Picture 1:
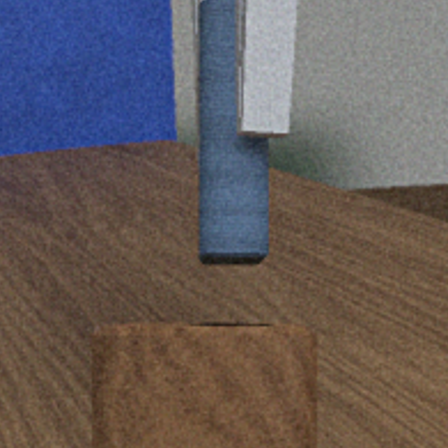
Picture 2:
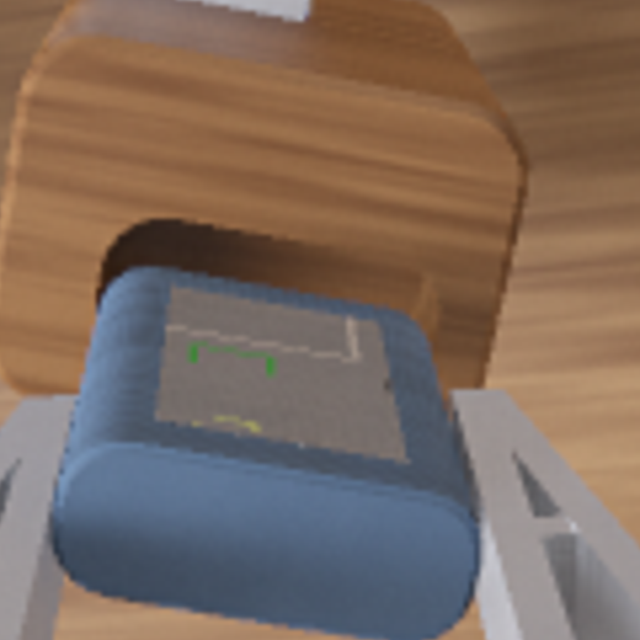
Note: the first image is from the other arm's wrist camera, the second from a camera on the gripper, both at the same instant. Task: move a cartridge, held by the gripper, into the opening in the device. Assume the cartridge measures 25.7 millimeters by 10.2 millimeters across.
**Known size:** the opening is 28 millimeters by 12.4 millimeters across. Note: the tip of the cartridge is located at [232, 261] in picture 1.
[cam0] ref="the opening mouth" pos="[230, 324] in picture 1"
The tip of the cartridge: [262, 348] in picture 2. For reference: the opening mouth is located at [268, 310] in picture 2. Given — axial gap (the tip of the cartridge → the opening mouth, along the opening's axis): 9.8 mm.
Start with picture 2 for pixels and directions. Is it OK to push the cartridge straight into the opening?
Yes. It's lined up and straight, so slide it straight in.
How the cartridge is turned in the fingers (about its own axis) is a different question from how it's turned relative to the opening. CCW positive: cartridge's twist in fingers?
-11°
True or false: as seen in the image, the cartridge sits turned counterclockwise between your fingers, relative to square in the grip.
False
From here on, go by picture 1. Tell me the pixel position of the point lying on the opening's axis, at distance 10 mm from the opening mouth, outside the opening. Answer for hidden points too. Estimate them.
[230, 260]
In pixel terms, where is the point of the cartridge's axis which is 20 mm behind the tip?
[231, 134]
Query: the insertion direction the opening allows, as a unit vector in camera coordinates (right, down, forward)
[0.00, 0.99, 0.12]
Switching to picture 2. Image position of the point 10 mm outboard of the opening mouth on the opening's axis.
[269, 348]
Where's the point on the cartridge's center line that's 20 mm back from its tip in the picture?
[264, 438]
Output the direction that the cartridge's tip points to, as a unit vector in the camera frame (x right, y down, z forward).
[-0.05, -0.27, 0.96]
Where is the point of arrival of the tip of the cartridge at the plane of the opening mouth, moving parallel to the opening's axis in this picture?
[261, 311]
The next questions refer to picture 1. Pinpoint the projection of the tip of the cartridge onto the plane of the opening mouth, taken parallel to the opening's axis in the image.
[231, 324]
